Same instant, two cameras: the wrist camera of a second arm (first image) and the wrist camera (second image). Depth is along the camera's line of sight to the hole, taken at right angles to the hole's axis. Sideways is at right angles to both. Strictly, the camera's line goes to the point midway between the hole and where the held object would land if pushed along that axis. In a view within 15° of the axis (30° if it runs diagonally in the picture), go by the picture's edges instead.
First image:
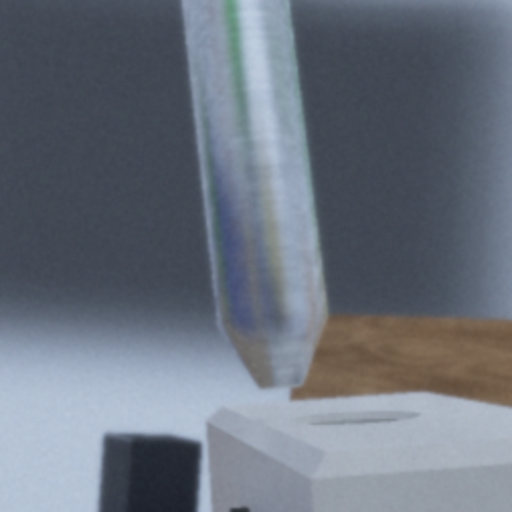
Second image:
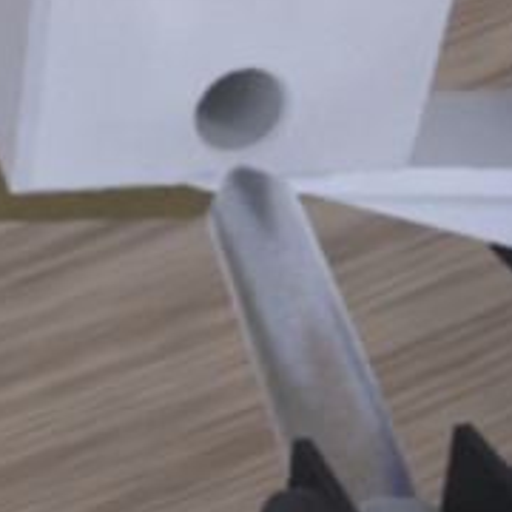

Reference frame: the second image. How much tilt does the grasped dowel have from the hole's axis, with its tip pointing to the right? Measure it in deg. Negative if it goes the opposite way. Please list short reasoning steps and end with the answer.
Tip at (240, 179)
30 mm back along its center line: (310, 366)
If it were straight, that would be at (352, 357)
The difference has a component of 39.1 px to the left
At about 10.66 px/mm, that's 39.1 / 10.66 = 3.7 mm
Its tail end leans asin(3.7 / 30) = 7° that way, so its tip points to the right
Answer: 7

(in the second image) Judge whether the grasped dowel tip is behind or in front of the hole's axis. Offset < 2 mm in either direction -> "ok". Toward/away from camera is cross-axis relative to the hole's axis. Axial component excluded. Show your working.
The second image: tip at (240, 179), hole at (241, 113)
The first image: tip at (281, 387), hole at (353, 417)
Let g be the gap along the axis, d the offset away from the second image's camera, and s the offset to the right in the second image
s ≈ -4.3 mm
In the second image it looks 5.8 mm out along the axis: 0.64 g + 0.77 d + 0.02 s = 5.8
In the first image it looks 3.1 mm out along the axis: 1.0 g - 0.08 d - 0.06 s = 3.1
Solving: g = 3.2 mm, d = 5.0 mm
Answer: Behind
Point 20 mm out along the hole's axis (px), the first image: (339, 200)
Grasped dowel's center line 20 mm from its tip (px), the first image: (255, 176)
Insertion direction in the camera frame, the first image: [0.06, 1.00, -0.03]
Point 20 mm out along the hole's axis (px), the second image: (315, 219)
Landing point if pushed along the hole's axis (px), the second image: (229, 163)
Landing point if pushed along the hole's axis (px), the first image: (283, 422)

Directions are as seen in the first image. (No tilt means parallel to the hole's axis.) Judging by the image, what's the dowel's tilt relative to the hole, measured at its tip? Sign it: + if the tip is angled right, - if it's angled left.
3°

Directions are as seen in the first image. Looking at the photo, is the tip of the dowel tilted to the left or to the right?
To the right.
